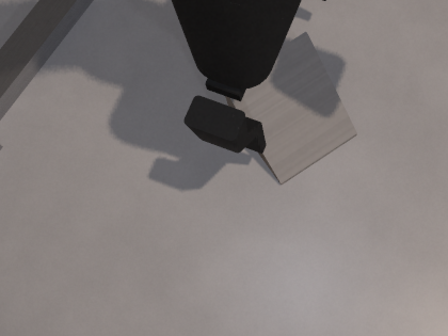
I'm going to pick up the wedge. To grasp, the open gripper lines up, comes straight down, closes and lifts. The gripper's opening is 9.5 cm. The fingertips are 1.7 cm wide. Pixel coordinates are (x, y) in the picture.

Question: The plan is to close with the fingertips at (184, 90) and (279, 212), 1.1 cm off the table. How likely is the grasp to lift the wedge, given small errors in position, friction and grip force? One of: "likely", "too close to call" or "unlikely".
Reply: unlikely
